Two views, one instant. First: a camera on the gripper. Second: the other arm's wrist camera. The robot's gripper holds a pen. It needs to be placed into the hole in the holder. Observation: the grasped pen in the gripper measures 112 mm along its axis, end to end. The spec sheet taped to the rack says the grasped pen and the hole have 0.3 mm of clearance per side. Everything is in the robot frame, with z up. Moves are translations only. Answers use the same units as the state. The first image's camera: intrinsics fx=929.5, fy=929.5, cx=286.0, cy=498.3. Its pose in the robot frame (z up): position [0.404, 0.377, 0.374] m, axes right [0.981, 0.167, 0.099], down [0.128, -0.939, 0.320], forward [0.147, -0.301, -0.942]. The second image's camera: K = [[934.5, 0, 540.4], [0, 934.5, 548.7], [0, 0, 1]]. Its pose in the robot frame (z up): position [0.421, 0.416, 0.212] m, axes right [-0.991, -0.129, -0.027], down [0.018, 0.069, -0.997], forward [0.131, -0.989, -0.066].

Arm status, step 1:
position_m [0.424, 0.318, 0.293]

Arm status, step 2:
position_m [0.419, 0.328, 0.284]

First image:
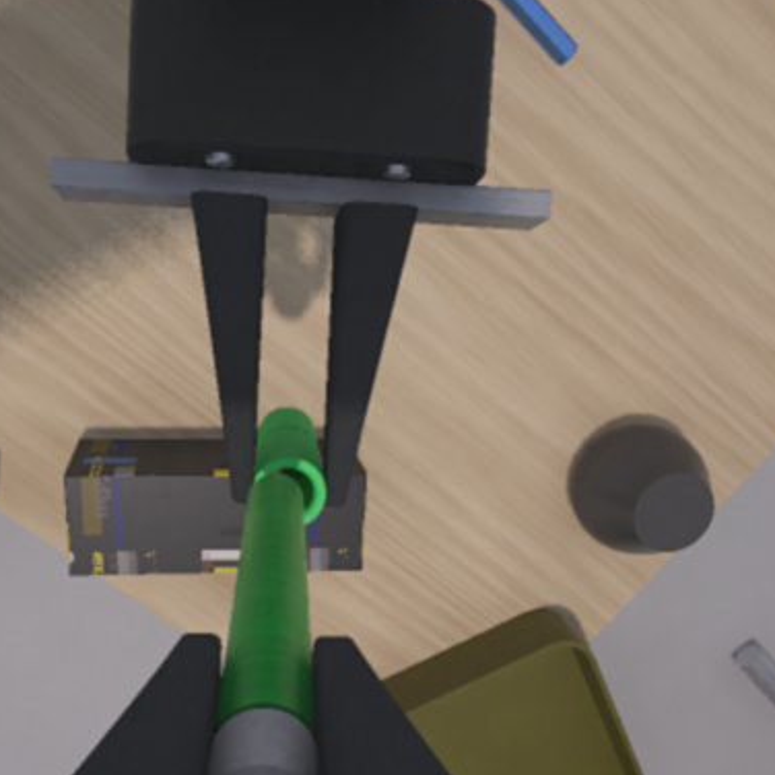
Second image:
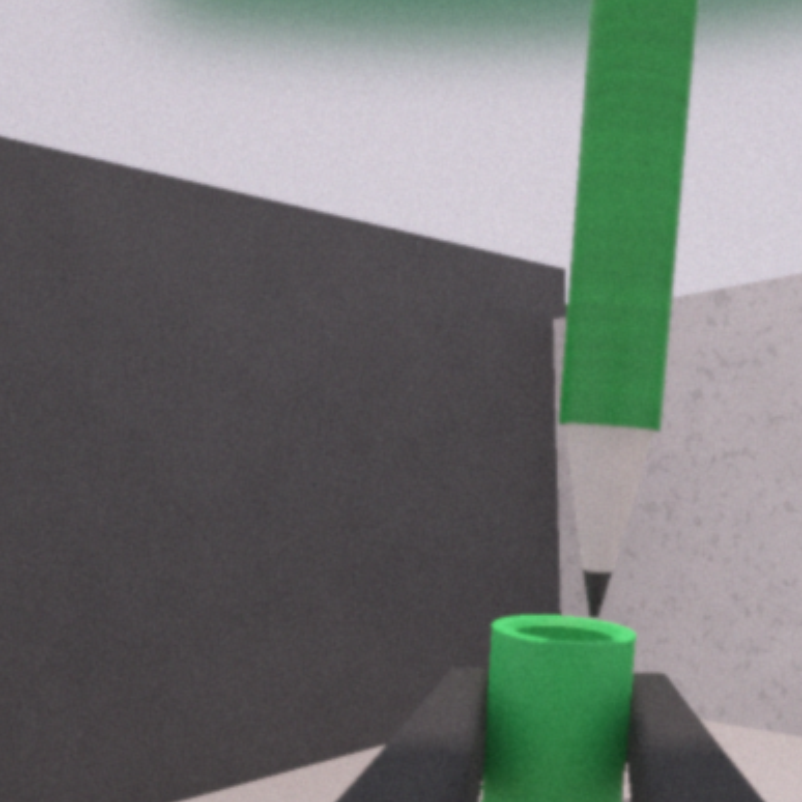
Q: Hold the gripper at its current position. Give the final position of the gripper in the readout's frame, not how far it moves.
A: [0.419, 0.328, 0.284]
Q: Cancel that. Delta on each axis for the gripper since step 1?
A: [-0.005, 0.010, -0.009]
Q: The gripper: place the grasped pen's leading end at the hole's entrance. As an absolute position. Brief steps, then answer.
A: Now at [0.419, 0.328, 0.284]
Move by [0.003, -0.004, -0.002]
x: 0.419 + 0.003 = 0.422
y: 0.328 - 0.004 = 0.324
z: 0.284 - 0.002 = 0.282
So: [0.422, 0.324, 0.282]
